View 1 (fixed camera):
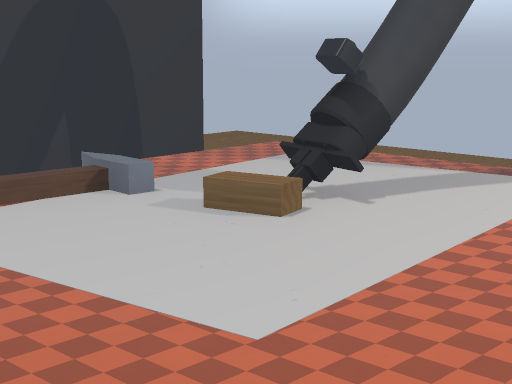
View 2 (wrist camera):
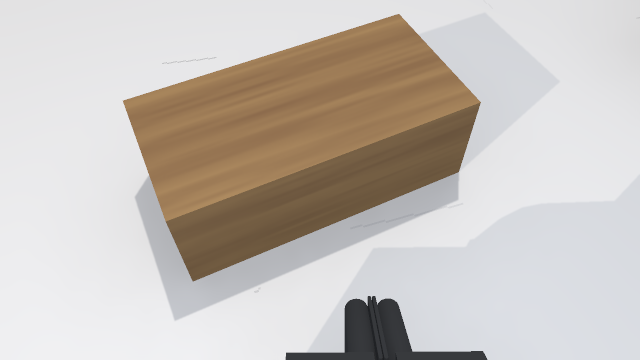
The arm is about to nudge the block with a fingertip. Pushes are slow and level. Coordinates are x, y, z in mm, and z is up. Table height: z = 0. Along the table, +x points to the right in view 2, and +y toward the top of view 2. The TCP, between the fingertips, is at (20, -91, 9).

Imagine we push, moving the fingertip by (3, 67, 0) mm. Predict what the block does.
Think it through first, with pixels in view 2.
The push goes from (371, 338) to (367, 118).
In view 2, it goes mostly up.
The center of mass is at (302, 138). Projected to the push's height, it's at (303, 151).
The push's line passes right of the center of mass.
Pushing up, right of the center of mass, turns it counterclockwise.
Answer: It slides, and turns counterclockwise by about 35° (seen from above).
